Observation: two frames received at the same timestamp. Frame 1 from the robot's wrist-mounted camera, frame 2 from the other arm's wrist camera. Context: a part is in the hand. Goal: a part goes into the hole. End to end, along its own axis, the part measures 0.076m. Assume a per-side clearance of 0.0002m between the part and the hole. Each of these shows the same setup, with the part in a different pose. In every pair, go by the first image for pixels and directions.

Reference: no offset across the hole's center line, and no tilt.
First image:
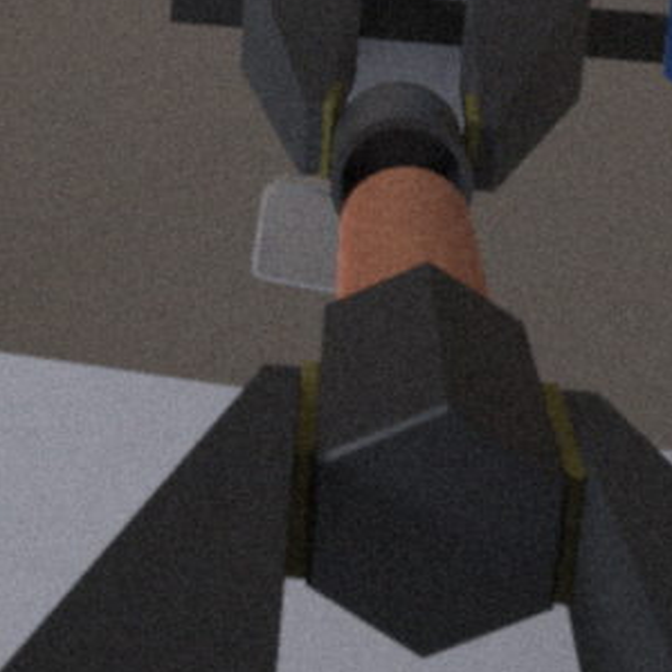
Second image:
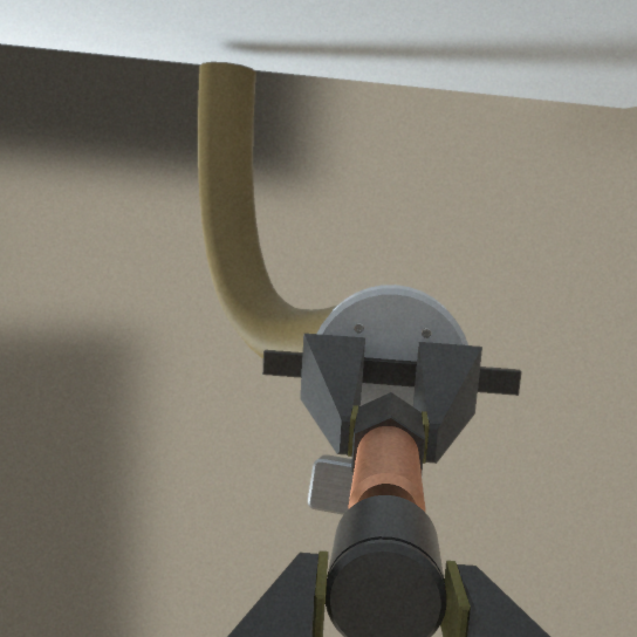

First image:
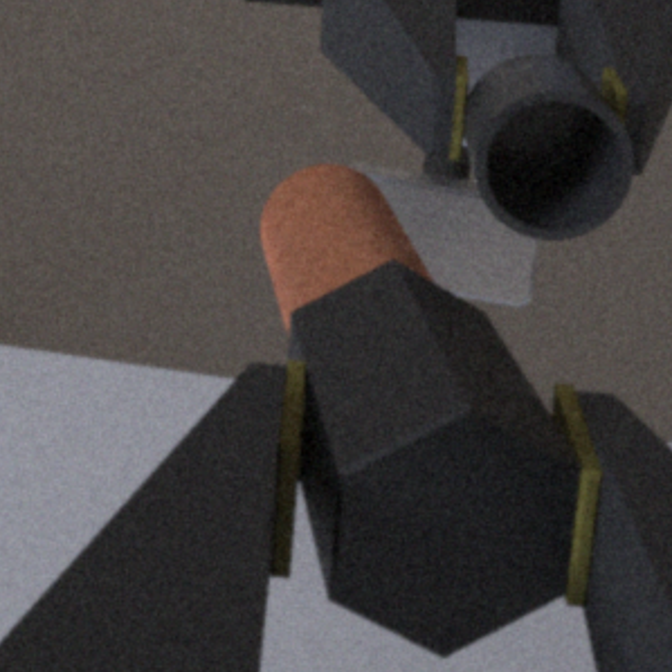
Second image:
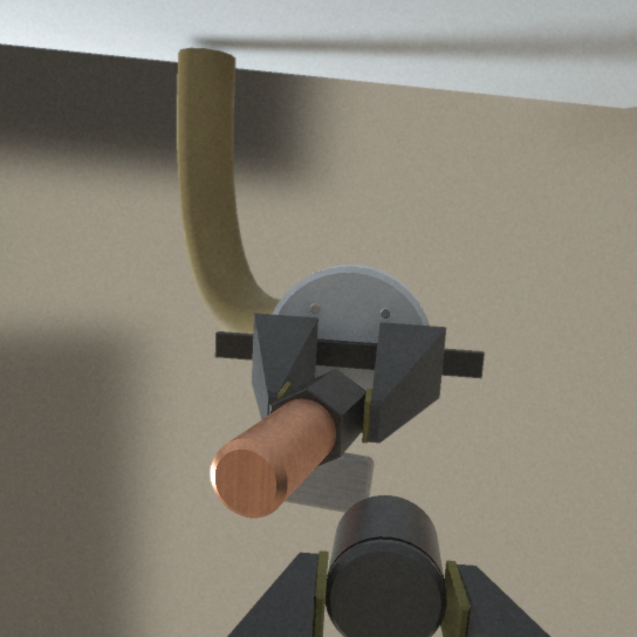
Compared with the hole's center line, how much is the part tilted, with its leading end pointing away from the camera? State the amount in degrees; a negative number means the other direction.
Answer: -3
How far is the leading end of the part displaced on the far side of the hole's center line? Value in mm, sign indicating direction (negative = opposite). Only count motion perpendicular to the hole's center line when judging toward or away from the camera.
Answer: 1.8
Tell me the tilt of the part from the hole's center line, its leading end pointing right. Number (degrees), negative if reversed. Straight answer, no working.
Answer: -11
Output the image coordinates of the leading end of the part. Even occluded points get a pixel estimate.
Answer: (323, 221)
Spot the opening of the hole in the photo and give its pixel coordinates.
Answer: (554, 166)
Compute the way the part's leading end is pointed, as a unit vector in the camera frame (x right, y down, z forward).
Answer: [-0.12, -0.22, 0.97]

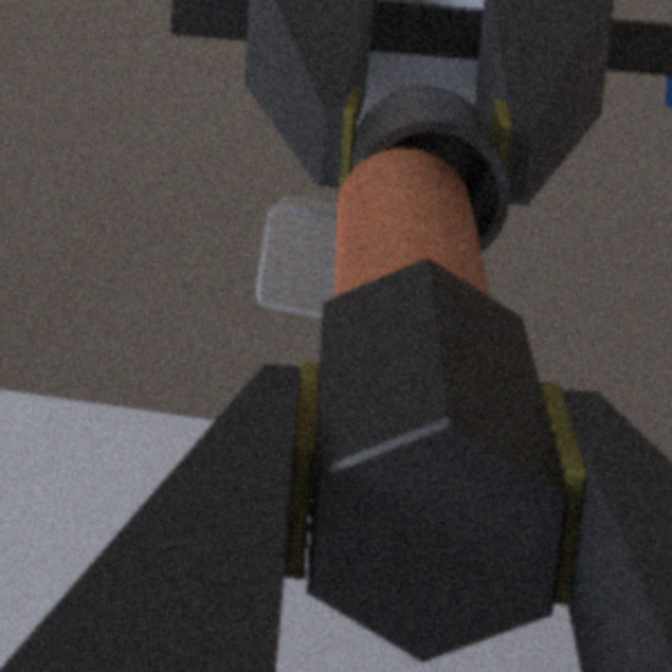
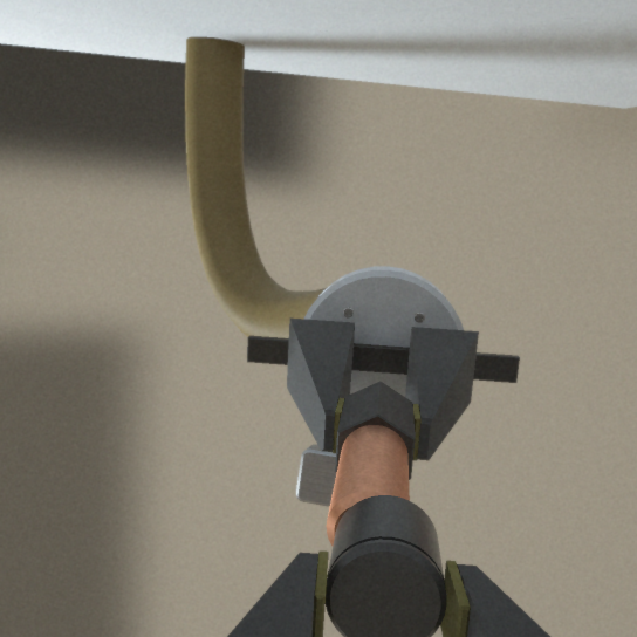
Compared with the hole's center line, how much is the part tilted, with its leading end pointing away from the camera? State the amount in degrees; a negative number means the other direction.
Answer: -5
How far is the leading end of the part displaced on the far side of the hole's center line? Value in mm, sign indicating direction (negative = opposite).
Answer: 0.2
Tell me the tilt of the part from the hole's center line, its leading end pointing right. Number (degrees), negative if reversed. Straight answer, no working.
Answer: 1
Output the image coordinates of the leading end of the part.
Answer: (402, 205)
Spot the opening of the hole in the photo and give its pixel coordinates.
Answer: (431, 196)
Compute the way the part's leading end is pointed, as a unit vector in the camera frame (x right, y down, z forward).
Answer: [0.07, -0.26, 0.96]

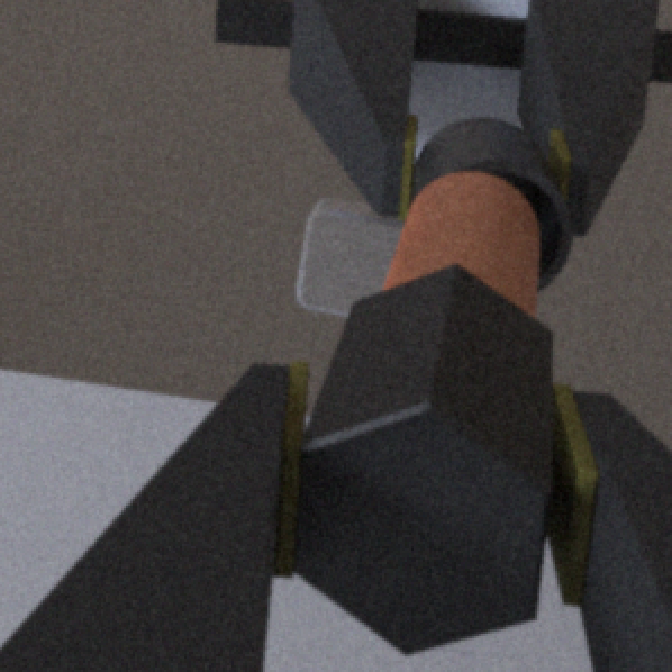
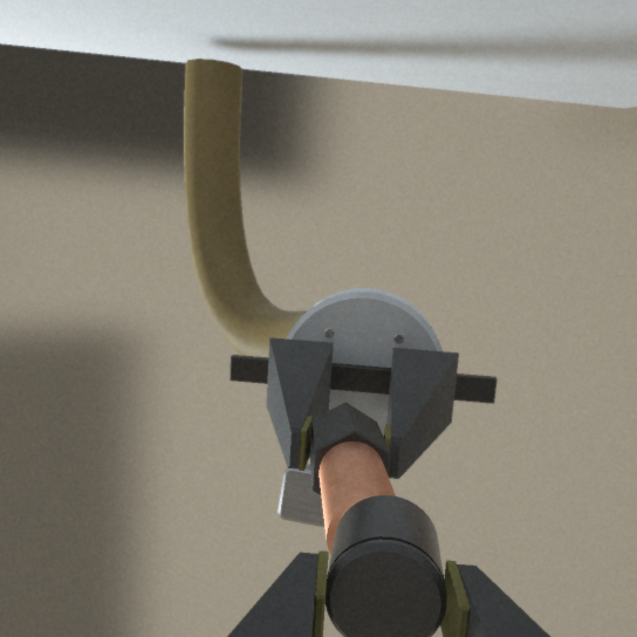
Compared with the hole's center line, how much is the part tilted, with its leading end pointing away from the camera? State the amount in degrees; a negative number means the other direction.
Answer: 3
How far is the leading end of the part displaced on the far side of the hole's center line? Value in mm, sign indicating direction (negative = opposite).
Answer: -3.1
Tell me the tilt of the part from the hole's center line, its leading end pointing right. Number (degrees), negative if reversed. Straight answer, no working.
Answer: 8
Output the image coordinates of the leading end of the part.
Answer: (472, 230)
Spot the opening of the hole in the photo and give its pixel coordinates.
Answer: (494, 233)
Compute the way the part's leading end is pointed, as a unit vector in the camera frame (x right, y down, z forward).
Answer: [0.22, -0.20, 0.95]
